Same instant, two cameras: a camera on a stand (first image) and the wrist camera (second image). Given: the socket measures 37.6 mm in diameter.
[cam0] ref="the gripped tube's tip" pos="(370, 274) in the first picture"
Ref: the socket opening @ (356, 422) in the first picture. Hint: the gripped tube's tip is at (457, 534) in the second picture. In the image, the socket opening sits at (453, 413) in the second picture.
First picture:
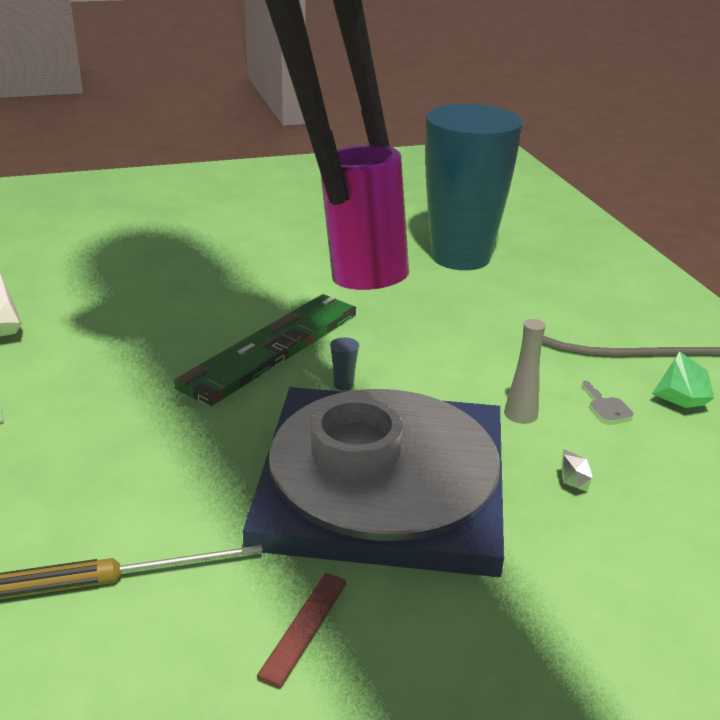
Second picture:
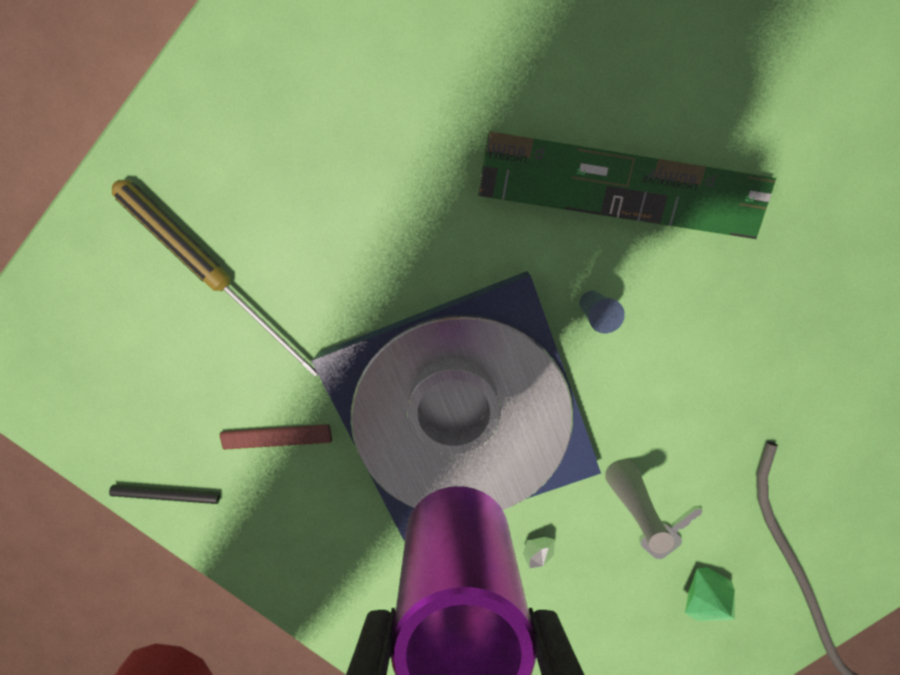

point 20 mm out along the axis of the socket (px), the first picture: (357, 391)
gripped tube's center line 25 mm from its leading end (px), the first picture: (366, 224)
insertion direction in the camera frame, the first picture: [-0.03, 0.84, 0.53]
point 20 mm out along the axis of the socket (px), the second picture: (454, 431)
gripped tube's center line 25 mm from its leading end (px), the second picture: (459, 577)
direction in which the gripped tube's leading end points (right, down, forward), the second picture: [-0.01, -0.17, 0.98]
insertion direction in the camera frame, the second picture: [0.00, -0.31, 0.95]
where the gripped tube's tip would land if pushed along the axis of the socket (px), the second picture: (454, 421)
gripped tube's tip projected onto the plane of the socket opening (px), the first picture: (364, 424)
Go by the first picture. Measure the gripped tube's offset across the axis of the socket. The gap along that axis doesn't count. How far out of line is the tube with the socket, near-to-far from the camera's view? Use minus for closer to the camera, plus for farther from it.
-1.6 mm
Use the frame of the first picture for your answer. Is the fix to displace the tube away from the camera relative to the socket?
Yes
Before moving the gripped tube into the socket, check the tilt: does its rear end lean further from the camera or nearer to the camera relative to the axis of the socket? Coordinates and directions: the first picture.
further
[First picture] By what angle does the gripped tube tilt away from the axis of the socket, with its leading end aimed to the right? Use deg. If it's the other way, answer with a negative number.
+7
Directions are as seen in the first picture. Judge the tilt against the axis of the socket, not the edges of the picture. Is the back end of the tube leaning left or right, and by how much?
Left, 7°
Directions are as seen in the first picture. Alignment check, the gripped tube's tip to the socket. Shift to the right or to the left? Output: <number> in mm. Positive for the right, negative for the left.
-4.3
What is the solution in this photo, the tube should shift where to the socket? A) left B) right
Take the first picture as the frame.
A
